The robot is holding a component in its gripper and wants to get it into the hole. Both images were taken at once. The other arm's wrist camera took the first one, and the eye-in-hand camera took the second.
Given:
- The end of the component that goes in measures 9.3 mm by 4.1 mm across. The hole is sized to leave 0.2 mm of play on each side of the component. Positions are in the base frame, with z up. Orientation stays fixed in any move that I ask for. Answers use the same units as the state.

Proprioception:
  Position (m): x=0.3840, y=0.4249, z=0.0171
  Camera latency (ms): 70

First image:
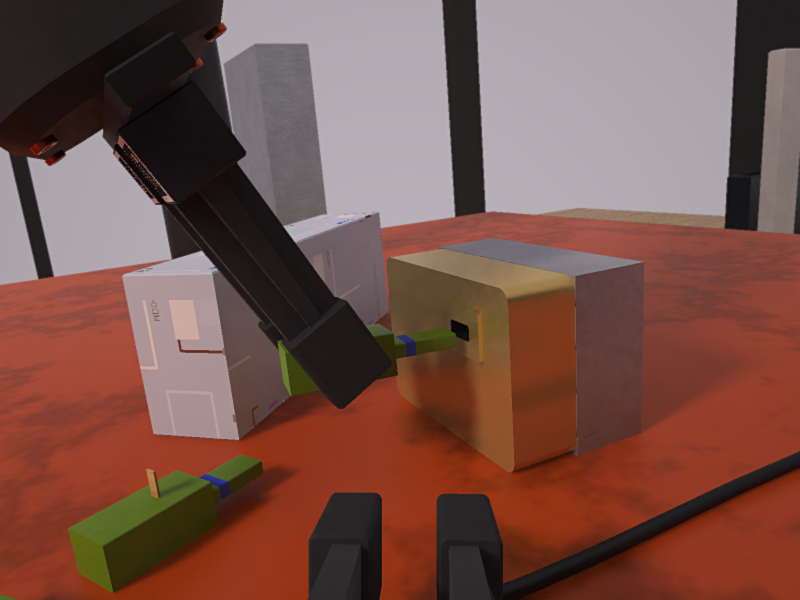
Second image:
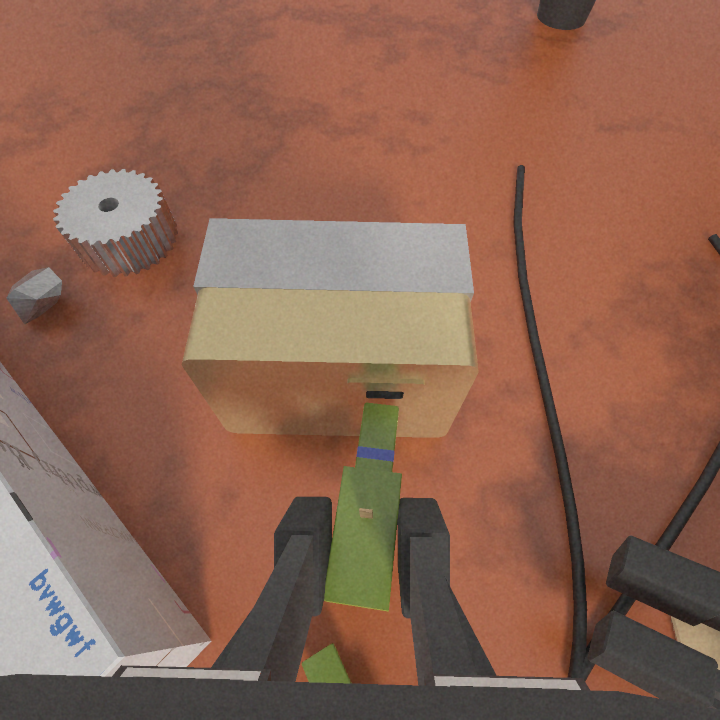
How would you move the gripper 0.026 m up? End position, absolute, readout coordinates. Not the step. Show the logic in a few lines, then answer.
Now at x=0.3840, y=0.4249, z=0.0171
Move by x=0.0000, y=0.0000, z=0.0260
x: 0.3840 + 0.0000 = 0.3840
y: 0.4249 + 0.0000 = 0.4249
z: 0.0171 + 0.0260 = 0.0431
Final answer: x=0.3840, y=0.4249, z=0.0431
